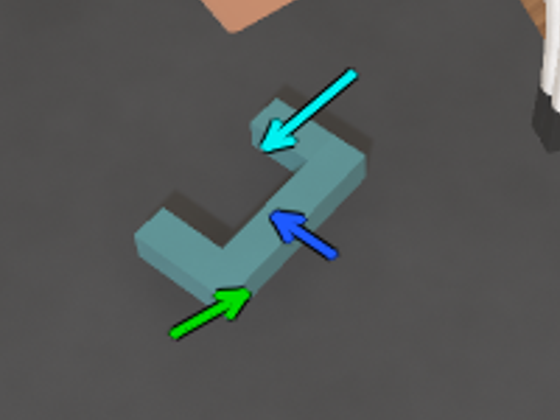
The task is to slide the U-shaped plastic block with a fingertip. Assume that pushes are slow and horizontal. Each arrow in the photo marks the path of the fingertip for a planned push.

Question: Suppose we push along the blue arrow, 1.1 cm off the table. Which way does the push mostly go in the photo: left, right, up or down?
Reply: left

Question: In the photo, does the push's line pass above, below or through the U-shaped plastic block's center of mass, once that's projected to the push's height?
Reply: Through it

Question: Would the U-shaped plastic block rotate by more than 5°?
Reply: No
